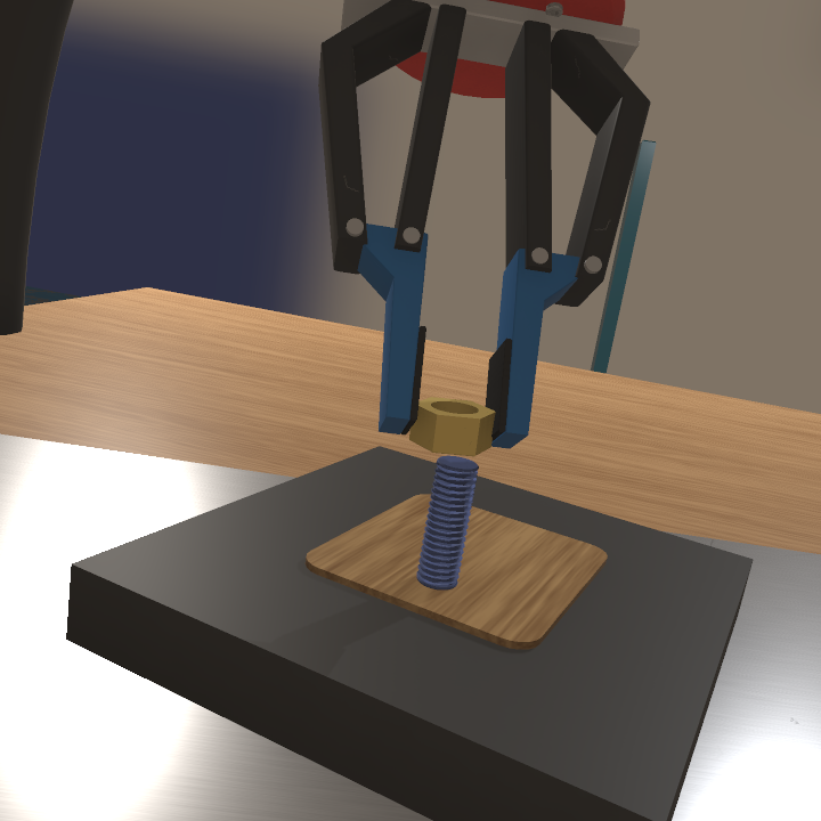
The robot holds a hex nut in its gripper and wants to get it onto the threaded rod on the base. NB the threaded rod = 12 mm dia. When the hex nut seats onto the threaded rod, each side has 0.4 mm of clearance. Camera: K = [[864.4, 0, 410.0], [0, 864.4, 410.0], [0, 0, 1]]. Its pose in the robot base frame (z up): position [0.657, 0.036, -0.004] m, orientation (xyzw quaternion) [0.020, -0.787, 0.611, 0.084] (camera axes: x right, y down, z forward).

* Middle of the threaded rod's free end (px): x=458, y=462
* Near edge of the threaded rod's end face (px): x=457, y=468
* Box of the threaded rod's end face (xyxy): [437, 455, 478, 469]
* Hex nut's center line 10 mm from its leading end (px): x=454, y=408
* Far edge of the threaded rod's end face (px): x=459, y=456
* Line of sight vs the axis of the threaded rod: 73°
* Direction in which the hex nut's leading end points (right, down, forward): [-0.11, 0.96, 0.24]
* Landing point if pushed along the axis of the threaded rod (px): x=446, y=463
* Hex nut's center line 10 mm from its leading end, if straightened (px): x=456, y=408

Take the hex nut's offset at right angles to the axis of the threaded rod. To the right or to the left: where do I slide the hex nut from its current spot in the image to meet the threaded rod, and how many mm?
To the right, 3.0 mm

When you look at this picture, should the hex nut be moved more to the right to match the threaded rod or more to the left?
right

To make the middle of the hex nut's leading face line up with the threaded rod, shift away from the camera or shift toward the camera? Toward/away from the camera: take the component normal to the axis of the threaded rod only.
Away

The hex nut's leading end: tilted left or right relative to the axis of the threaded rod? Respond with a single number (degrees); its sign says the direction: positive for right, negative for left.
2

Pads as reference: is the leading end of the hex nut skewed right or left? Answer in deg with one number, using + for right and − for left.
2

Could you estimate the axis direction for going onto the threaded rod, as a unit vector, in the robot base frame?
[0.00, 0.00, -1.00]

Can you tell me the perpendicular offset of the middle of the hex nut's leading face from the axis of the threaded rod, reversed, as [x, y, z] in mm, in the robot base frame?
[-3.4, -2.1, 0.0]

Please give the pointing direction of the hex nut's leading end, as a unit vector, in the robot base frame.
[-0.04, 0.00, -1.00]

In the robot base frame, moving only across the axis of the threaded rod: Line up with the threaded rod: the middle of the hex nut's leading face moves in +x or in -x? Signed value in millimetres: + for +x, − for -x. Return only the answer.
-3.4

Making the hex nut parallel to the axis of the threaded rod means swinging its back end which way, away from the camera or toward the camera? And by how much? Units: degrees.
0°
